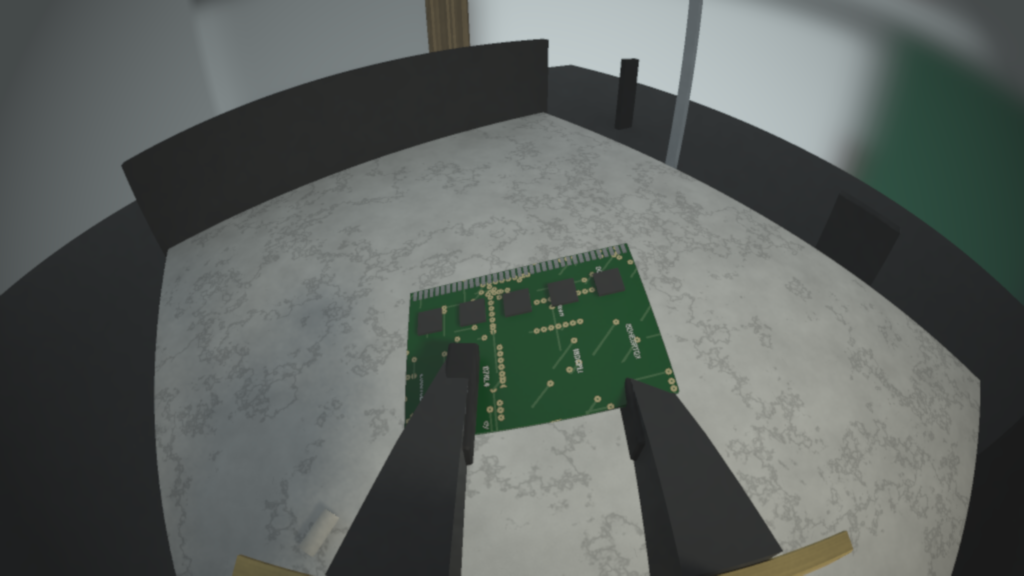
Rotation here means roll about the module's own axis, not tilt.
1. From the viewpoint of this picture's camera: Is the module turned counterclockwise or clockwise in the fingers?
counterclockwise
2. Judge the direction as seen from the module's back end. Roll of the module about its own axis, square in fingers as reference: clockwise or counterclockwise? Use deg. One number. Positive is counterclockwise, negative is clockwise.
+13.4
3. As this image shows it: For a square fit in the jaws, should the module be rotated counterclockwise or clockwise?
clockwise
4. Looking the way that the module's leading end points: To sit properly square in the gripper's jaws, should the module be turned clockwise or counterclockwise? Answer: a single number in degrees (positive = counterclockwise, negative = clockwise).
-13.4
